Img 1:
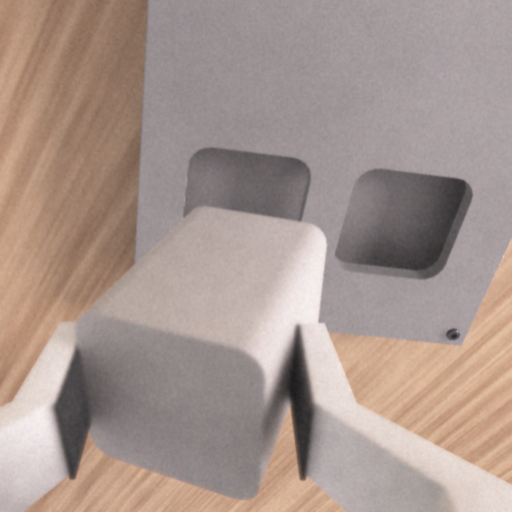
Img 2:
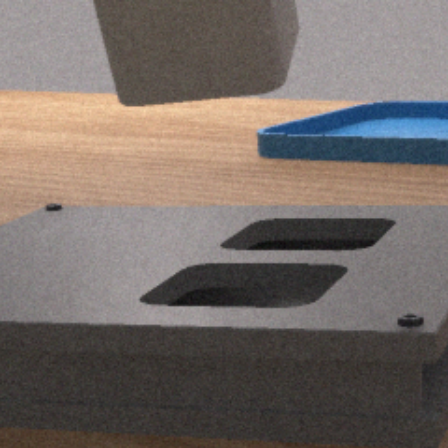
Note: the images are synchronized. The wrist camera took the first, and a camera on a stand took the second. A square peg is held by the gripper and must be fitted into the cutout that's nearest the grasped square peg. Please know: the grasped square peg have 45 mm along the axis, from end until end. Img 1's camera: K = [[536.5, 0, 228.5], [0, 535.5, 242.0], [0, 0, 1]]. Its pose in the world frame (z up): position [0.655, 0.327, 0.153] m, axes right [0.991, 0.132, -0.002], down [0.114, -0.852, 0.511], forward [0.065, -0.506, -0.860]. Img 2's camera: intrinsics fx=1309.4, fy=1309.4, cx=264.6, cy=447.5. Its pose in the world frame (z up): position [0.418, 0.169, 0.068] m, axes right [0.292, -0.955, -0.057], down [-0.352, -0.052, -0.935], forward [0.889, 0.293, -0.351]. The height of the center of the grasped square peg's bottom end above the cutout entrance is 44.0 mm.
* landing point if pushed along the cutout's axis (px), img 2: [226, 282]
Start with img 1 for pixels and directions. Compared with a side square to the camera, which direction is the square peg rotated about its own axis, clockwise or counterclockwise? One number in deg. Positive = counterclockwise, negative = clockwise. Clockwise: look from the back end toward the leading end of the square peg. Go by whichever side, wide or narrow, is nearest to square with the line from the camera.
25
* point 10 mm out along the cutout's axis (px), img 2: [243, 235]
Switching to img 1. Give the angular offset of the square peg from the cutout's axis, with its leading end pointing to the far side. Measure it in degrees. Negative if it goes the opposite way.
5
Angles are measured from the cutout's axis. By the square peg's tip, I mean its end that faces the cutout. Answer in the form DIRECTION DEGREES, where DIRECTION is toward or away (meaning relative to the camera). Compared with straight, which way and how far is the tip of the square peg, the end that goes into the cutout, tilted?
away 5
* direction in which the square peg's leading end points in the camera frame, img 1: [0.35, -0.43, 0.83]
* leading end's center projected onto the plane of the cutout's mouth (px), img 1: [247, 195]
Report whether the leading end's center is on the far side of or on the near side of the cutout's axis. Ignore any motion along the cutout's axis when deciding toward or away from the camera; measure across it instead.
near side
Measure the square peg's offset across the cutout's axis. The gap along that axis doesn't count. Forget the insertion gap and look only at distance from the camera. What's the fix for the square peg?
Move it away from the camera.
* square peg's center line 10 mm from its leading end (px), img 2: [201, 13]
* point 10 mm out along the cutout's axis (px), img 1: [244, 224]
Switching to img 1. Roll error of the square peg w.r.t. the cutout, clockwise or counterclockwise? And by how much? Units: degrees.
7 degrees counterclockwise
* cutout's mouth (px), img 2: [246, 283]
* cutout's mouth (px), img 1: [244, 208]
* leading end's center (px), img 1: [252, 277]
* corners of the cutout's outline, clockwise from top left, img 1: [189, 144], [315, 160], [291, 265], [179, 252]
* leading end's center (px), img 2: [211, 62]
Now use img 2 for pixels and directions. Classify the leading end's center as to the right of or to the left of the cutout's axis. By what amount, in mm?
4 mm left
